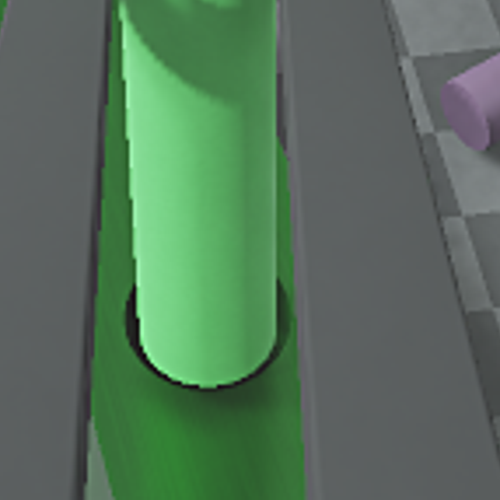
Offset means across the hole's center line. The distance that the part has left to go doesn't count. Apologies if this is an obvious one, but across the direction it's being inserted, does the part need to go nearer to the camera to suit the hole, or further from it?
further
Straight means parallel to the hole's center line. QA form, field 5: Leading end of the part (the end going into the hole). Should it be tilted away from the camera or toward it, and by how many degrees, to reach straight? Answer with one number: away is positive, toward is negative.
3°
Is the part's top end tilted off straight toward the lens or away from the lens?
Away from the lens, 3 degrees.
